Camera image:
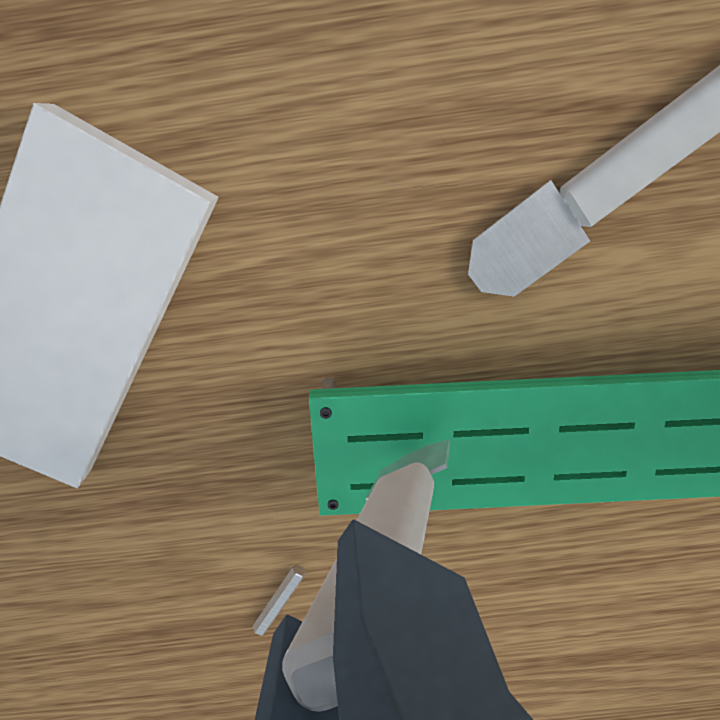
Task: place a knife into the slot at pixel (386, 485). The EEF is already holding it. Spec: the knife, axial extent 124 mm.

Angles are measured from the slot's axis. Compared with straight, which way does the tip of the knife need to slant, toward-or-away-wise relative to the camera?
Toward the camera

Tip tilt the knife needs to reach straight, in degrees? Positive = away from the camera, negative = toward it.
-20°

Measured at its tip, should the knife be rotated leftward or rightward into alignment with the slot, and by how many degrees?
Leftward, 9°

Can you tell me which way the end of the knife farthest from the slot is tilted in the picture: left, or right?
Left

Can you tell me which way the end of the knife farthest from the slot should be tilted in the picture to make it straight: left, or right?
Right

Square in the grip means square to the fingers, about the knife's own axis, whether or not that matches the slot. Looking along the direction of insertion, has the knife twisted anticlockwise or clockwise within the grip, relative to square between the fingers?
clockwise

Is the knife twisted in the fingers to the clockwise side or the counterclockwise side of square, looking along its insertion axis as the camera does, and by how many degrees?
the clockwise side, 30 degrees

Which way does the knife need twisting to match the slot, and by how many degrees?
Clockwise, 26°

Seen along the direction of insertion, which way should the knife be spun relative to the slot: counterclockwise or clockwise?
It should be spun clockwise.

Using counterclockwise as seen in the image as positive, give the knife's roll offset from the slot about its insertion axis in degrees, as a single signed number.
26

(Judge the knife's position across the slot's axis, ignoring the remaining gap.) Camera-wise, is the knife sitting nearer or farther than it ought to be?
nearer

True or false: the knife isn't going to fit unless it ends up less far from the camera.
False

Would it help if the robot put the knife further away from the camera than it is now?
Yes

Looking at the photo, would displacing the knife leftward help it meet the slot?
Yes
